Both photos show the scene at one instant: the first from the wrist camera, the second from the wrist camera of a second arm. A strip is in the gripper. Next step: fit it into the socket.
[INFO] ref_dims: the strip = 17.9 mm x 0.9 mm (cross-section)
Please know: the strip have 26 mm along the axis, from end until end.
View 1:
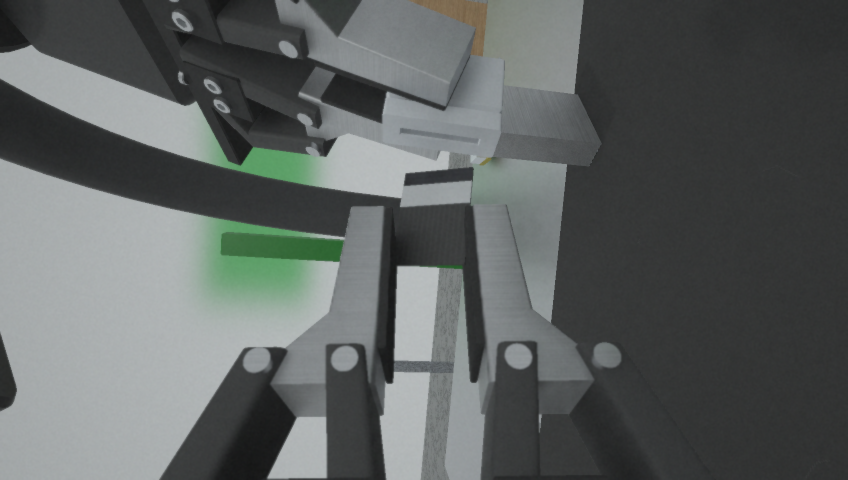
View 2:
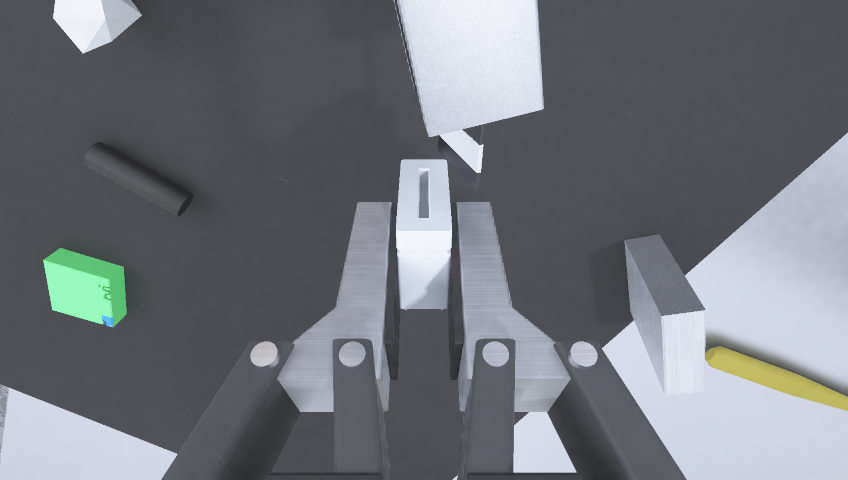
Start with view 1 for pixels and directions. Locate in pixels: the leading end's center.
(438, 171)
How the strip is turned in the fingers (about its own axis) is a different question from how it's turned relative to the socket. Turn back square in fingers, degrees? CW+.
+18°
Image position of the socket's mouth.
(439, 136)
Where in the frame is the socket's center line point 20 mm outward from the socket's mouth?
(430, 208)
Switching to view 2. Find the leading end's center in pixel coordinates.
(457, 168)
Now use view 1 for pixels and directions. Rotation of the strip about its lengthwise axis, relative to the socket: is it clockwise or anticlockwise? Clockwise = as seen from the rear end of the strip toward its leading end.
anticlockwise
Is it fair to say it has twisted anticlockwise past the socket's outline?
Yes
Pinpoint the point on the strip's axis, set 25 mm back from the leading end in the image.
(427, 262)
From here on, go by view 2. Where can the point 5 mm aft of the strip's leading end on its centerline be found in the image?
(458, 147)
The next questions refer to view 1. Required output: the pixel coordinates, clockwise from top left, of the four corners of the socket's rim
(401, 128), (479, 139), (477, 144), (400, 133)
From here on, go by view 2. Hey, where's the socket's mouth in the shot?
(423, 191)
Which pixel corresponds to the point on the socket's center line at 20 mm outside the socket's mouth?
(423, 103)
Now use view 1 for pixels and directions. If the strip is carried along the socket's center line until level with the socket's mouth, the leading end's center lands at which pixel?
(440, 154)
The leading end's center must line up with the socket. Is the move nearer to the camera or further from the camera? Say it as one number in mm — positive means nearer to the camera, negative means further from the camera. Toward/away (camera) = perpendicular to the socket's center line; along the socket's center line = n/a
7
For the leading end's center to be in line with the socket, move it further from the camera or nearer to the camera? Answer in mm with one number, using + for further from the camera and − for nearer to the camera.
-7
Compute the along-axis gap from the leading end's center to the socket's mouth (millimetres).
5 mm
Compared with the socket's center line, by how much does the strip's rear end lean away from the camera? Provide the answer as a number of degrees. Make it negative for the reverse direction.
0
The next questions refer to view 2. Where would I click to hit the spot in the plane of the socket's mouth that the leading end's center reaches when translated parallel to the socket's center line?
(456, 188)
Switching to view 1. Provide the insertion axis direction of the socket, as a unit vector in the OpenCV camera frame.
[0.11, -0.90, 0.42]
